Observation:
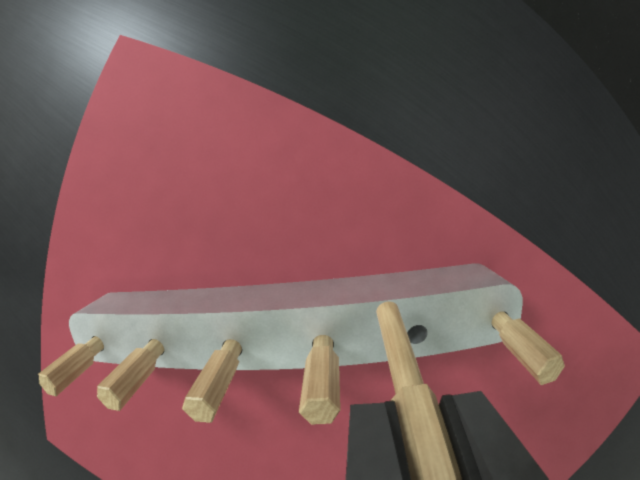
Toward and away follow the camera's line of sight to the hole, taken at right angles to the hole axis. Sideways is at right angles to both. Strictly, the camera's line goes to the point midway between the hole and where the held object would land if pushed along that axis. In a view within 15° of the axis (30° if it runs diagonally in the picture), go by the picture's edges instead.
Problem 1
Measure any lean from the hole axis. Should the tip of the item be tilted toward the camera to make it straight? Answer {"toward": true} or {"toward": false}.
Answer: {"toward": false}

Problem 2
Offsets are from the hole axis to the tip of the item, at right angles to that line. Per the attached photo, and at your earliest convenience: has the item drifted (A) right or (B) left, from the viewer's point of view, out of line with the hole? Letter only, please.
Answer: B

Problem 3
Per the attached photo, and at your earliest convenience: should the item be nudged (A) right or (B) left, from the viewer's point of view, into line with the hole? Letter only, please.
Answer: A

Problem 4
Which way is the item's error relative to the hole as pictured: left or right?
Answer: Left

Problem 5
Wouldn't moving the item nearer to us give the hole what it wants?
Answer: No
